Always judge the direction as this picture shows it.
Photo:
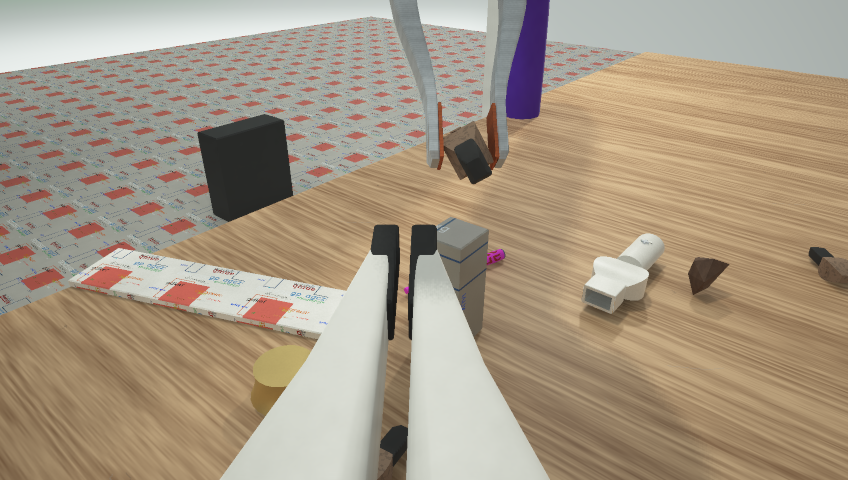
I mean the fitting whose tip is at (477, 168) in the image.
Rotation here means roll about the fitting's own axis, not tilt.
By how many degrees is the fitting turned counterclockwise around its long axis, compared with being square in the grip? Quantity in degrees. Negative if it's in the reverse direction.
30
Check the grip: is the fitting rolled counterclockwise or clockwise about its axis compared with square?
counterclockwise
